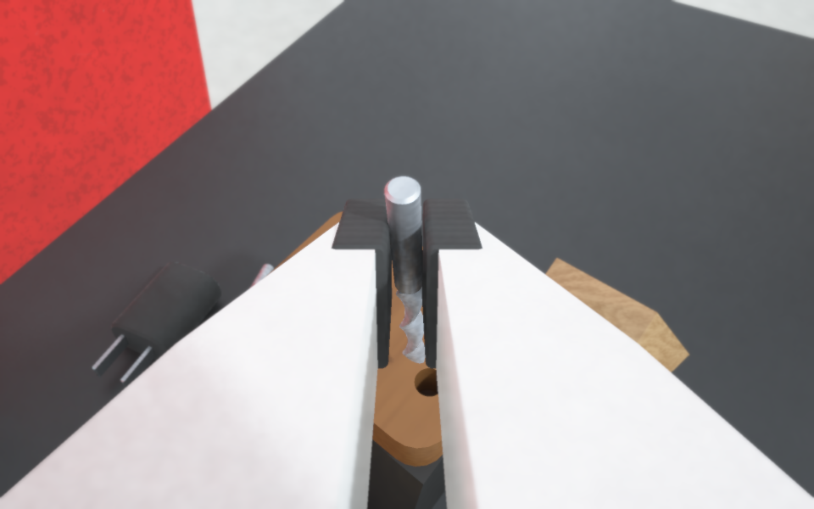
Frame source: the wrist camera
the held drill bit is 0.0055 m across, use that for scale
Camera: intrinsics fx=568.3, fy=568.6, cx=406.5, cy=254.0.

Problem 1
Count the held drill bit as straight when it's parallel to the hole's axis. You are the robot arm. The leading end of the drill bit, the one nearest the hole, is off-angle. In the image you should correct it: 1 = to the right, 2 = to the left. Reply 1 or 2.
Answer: 2
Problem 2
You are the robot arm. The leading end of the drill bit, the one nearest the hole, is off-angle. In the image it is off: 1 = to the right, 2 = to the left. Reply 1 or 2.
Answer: 1
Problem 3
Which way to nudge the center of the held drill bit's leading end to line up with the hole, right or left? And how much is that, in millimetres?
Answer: right, 4.1 mm
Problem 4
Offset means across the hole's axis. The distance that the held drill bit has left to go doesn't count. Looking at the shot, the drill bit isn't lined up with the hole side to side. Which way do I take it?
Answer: Right
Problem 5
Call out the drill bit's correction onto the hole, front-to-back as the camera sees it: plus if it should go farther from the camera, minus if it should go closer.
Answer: -1.9 mm
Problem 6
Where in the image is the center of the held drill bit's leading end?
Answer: [414, 356]
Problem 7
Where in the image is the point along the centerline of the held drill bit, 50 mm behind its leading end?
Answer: [405, 232]
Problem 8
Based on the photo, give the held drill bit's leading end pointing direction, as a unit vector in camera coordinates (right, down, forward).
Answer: [0.04, 0.56, 0.83]
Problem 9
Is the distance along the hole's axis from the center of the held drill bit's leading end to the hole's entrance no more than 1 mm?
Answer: no
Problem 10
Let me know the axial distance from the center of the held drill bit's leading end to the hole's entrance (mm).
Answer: 10.9 mm
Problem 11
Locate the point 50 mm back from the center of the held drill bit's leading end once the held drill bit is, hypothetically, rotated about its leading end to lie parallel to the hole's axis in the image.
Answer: [416, 232]
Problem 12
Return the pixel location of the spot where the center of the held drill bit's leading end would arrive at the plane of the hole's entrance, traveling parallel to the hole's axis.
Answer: [413, 374]
